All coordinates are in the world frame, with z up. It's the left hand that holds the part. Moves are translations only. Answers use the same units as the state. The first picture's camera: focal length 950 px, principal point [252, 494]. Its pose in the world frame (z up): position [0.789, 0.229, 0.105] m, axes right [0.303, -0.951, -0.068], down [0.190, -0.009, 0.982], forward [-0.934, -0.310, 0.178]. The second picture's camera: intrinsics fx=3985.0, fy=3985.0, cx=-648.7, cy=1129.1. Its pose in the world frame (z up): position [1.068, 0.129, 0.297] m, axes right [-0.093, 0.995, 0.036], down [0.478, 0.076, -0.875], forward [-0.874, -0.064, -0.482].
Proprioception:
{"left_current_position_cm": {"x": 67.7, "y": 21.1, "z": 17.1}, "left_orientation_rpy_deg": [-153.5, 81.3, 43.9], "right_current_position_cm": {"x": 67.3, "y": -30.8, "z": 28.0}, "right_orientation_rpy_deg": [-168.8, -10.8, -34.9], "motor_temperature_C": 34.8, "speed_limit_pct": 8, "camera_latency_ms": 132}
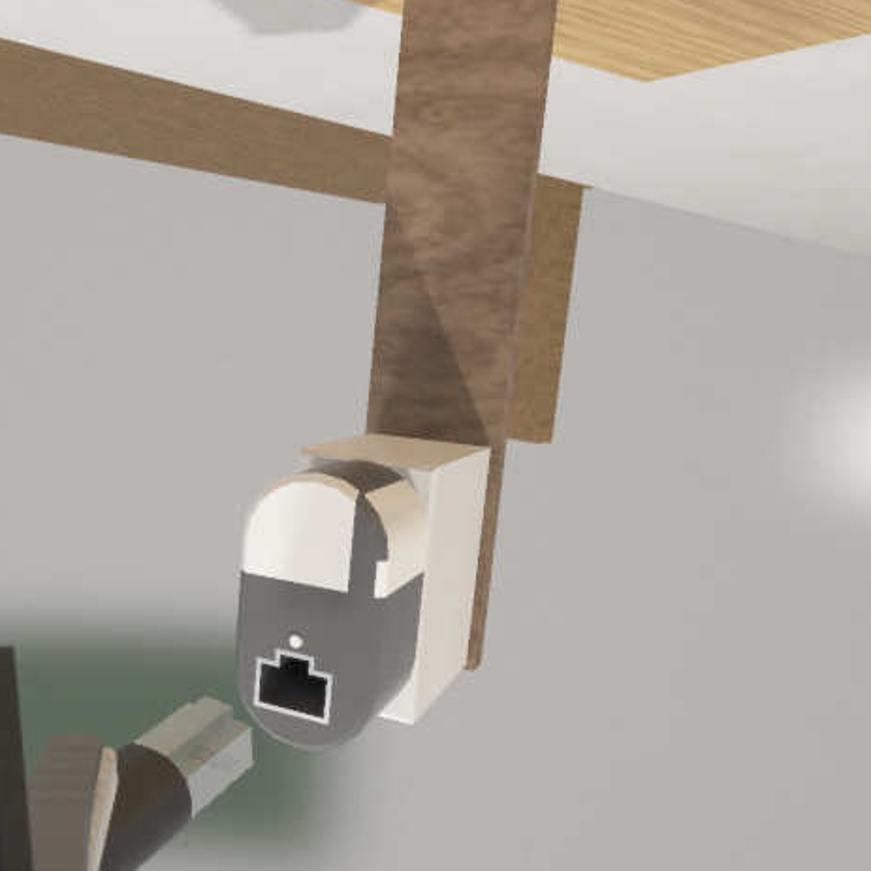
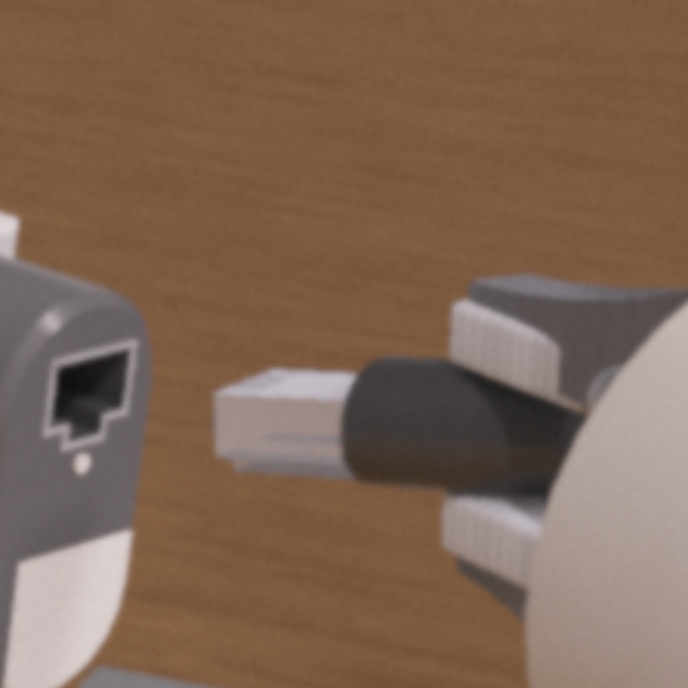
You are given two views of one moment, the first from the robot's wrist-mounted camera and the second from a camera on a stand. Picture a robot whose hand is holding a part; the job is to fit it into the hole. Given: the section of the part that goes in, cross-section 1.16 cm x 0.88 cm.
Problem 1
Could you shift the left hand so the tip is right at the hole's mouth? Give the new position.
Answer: {"x": 66.7, "y": 19.6, "z": 16.9}

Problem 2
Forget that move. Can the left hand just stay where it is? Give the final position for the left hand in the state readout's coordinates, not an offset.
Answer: {"x": 67.7, "y": 21.1, "z": 17.1}

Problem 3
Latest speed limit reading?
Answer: 8%
